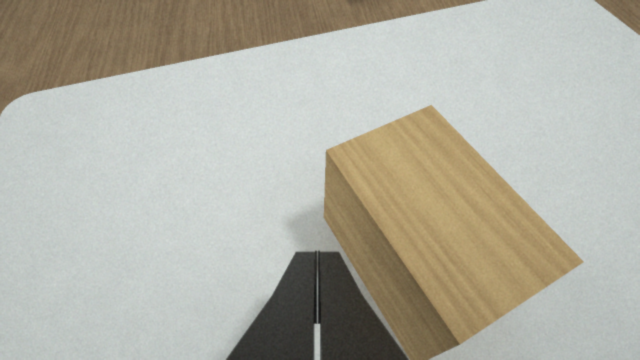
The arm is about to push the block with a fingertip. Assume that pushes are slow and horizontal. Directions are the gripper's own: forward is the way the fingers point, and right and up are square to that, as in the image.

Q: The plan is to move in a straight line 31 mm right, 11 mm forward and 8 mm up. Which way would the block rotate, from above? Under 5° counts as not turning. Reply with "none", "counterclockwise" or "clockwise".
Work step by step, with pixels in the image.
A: The push goes from [317, 268] to [406, 228].
In the image, it goes mostly right.
The center of mass is at [422, 234]. Projected to the push's height, it's at [432, 218].
The push's line passes through the center of mass.
Pushing right, through the center of mass, slides it with almost no turn.
Answer: none
